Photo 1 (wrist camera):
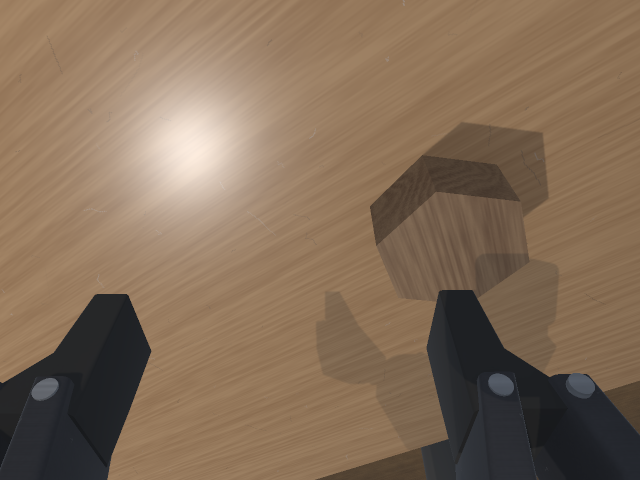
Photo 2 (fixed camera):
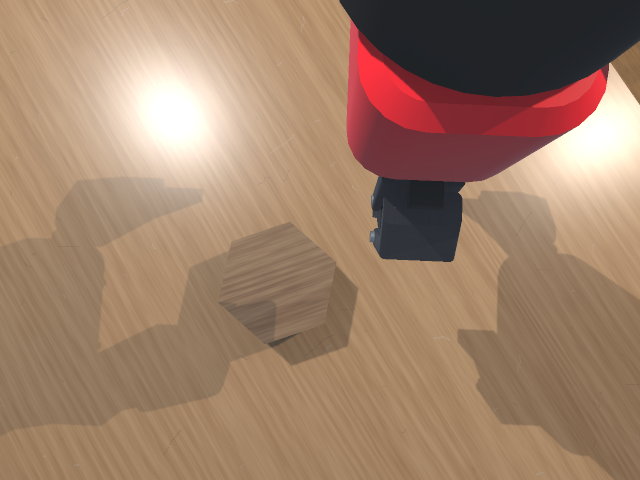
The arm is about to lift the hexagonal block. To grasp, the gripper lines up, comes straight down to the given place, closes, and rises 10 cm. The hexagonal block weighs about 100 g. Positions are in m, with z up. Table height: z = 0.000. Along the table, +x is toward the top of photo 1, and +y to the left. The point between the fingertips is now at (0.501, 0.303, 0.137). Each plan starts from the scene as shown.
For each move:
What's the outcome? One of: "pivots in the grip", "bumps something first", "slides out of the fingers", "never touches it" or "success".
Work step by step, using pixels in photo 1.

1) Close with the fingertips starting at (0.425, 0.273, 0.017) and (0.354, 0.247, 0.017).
Open fingertips: (355, 249) and (387, 329)
Their height above the table: 0.017 m
Way in: clear.
Between the pads: nothing. They close 0.003 m to the side of it.
Answer: never touches it

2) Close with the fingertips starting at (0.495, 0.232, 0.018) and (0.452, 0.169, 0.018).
Open fingertips: (447, 140) and (548, 212)
Their height above the table: 0.018 m
Way in: clear.
The fingers overlap it by 0.019 m from their tips.
They meet a corner or a slope.
That's too steep for friction to hold.
Answer: slides out of the fingers
